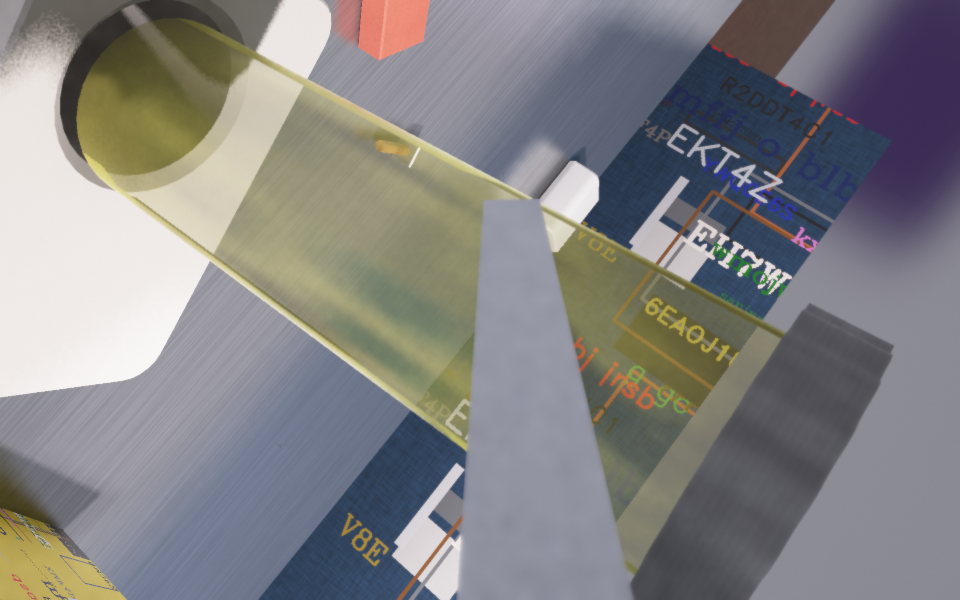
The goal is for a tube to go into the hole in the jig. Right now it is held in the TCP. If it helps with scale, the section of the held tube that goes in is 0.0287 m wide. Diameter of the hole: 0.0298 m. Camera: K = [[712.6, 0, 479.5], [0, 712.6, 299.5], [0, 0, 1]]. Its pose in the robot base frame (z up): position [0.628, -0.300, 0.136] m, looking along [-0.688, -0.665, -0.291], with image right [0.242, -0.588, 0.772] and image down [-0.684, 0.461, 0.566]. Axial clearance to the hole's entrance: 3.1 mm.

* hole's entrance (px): (161,98)
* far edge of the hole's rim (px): (214,139)
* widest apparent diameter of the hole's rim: 191 px
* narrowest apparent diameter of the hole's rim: 152 px
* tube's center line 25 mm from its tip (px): (273,178)
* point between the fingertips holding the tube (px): (509,313)
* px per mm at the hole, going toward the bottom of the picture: 6.4
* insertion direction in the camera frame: [-0.77, -0.57, 0.29]
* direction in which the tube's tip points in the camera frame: [-0.78, -0.48, 0.40]
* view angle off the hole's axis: 45 deg
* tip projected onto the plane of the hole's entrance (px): (154,101)
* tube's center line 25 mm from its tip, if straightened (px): (278,195)

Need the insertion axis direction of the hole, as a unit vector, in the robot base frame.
[0.00, 0.00, -1.00]

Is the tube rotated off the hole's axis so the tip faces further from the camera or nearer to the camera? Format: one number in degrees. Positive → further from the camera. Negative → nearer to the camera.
7

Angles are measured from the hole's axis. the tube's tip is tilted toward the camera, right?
no

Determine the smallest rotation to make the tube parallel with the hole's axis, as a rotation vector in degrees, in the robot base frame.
[2, -8, 0]

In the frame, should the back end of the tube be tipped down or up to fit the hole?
down

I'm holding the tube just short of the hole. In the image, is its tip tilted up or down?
Down

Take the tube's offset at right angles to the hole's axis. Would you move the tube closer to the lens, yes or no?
No

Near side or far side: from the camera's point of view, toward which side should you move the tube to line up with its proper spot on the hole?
Far side

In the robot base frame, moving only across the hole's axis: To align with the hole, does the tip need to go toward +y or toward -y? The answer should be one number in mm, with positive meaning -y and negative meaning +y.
1

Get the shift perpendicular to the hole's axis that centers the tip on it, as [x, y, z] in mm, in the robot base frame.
[0.1, -1.3, 0.0]
